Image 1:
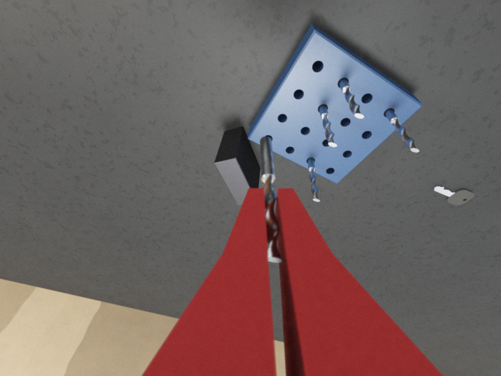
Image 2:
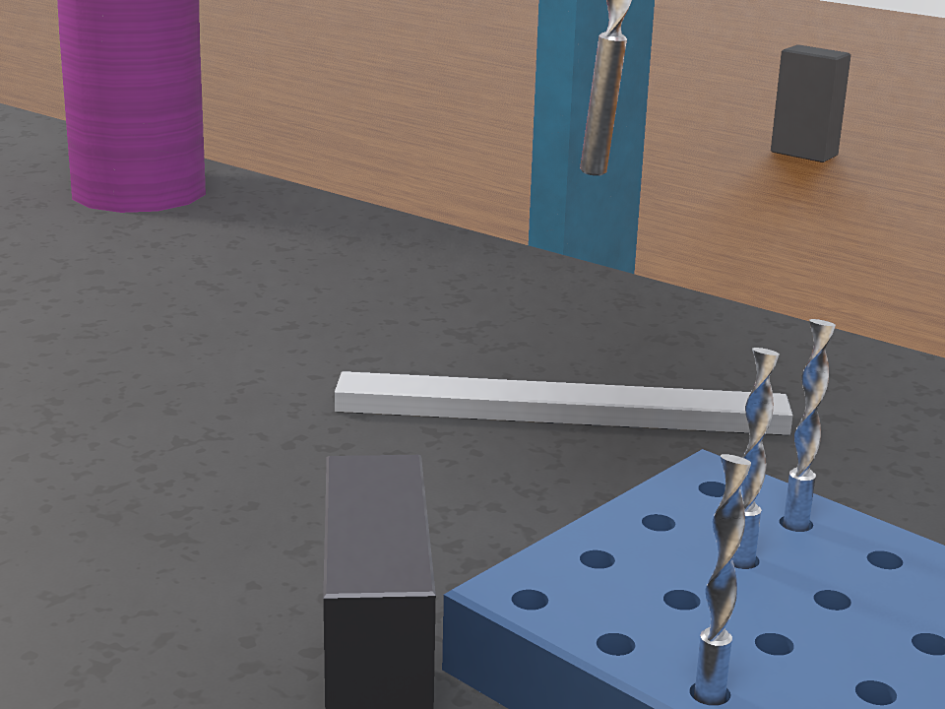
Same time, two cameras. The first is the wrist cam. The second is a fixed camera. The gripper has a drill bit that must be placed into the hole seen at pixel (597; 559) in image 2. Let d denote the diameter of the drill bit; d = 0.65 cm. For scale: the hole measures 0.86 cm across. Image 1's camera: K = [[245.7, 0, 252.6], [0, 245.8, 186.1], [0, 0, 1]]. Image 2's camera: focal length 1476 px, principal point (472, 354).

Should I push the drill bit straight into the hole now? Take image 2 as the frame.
No. Swing the drill bit's rear end 4.8° left, pivoting on its leading end. Move the drill bit 7.1 mm right and 33.0 mm toward the camera. Then guide it straight in.
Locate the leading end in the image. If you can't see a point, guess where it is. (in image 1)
(265, 140)
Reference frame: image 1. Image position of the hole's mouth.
(282, 118)
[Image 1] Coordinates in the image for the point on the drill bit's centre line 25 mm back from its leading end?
(267, 168)
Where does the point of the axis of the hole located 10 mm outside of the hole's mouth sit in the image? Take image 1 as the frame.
(282, 123)
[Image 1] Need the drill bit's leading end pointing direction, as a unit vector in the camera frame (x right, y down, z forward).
[0.00, -0.68, 0.74]
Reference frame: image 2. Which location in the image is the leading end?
(592, 172)
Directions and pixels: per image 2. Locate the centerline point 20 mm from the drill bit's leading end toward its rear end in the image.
(605, 90)
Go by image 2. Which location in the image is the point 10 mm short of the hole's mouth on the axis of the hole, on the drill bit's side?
(599, 523)
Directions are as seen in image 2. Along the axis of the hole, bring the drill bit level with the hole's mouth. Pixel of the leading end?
(573, 491)
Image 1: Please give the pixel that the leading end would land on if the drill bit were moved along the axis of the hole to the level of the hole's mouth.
(270, 82)
